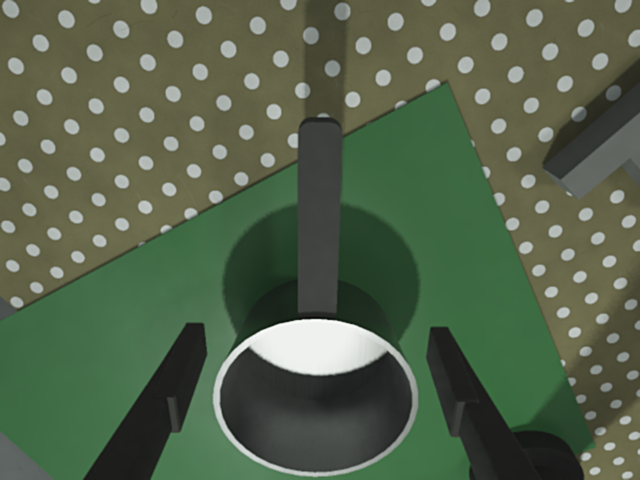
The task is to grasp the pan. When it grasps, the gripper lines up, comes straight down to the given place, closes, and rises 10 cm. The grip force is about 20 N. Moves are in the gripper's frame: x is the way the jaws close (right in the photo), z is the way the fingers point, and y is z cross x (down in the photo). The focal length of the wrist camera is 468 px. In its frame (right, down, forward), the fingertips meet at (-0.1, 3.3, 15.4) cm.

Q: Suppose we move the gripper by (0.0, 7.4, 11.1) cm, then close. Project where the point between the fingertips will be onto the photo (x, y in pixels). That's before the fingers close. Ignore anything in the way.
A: (317, 328)

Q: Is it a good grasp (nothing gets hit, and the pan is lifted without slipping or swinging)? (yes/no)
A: no
